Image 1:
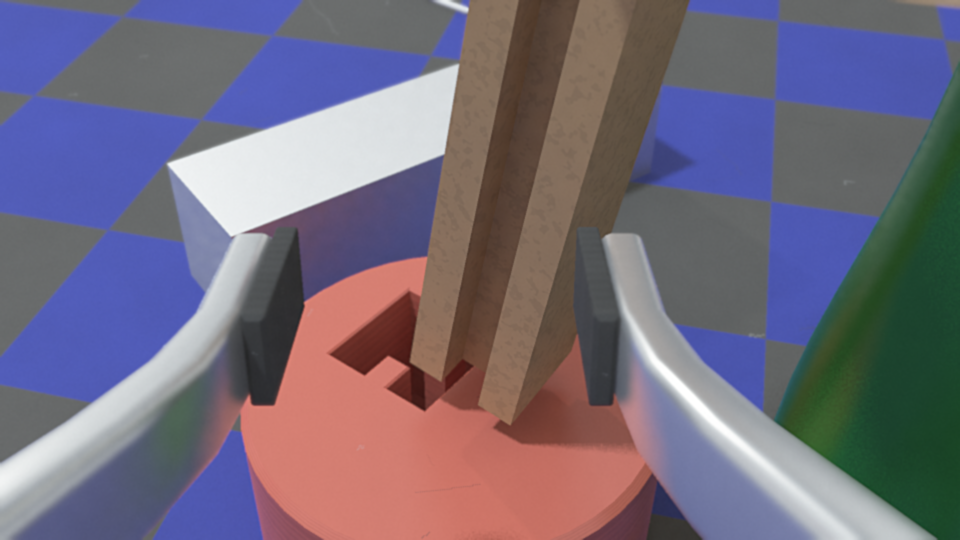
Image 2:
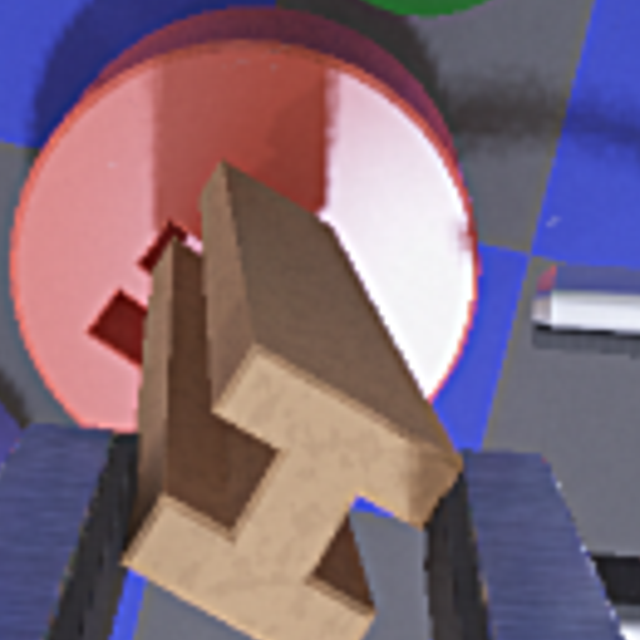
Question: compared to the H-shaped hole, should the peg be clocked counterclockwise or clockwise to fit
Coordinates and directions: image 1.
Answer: clockwise
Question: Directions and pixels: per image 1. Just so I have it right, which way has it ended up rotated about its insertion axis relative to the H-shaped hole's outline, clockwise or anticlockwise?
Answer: Anticlockwise
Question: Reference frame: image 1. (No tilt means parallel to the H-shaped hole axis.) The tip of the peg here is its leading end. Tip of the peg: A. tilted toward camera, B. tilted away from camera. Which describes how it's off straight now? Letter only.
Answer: B
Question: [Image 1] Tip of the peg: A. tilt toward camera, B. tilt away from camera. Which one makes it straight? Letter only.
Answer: A
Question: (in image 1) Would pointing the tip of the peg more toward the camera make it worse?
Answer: No
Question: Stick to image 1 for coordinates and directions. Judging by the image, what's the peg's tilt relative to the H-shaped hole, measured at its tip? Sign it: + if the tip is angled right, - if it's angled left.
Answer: -8°
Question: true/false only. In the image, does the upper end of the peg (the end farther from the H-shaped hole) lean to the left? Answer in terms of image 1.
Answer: false
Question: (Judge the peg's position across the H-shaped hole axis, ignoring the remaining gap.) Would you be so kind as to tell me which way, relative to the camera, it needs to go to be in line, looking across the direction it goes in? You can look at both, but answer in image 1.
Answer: Away from the camera
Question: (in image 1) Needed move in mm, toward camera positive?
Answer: -9.9 mm
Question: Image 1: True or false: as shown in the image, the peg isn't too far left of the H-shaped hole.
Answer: True
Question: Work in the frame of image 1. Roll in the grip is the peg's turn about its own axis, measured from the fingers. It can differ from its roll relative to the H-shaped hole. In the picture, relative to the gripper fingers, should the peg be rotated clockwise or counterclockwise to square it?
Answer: It should be rotated counterclockwise.
